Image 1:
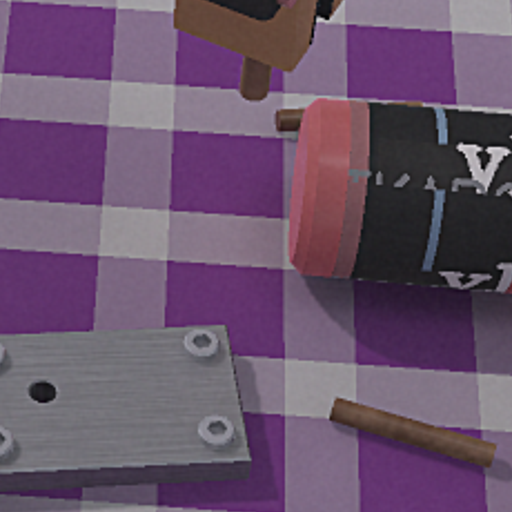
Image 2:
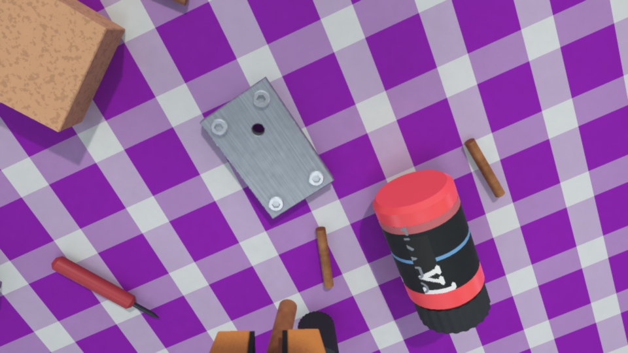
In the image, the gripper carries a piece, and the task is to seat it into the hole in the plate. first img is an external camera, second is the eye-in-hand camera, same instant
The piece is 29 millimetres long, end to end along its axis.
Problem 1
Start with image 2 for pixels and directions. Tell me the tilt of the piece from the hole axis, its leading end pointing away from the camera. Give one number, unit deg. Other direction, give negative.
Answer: -4
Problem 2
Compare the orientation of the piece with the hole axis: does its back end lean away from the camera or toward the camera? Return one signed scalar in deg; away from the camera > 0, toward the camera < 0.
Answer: 4
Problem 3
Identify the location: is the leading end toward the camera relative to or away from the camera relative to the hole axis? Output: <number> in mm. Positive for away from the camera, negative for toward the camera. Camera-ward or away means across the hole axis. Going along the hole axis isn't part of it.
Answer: 25.0
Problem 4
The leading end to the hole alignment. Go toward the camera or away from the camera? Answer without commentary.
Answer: toward
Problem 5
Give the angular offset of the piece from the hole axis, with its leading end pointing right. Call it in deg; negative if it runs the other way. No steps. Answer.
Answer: 9
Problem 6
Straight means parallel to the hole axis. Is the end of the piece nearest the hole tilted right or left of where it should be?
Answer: right
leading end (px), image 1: (253, 89)
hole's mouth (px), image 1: (43, 391)
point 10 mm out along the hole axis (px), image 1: (45, 354)
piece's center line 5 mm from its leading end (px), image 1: (257, 68)
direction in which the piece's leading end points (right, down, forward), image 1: [0.00, 0.48, 0.88]
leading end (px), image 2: (288, 306)
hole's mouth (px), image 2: (258, 129)
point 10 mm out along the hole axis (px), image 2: (256, 135)
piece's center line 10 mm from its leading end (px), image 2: (280, 336)
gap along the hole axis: 75.9 mm
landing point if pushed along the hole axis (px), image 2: (287, 193)
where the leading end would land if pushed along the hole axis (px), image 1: (206, 407)
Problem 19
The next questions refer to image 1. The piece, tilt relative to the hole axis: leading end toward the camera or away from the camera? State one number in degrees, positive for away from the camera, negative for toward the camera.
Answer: 10
